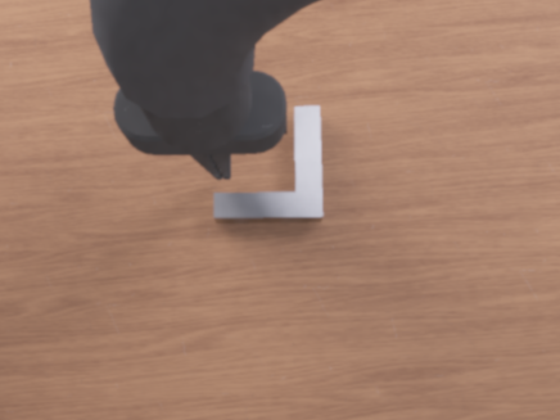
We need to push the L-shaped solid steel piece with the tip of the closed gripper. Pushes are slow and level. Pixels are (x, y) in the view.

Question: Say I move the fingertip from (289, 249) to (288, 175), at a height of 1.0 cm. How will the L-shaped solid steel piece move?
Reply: It slides along with almost no turn.
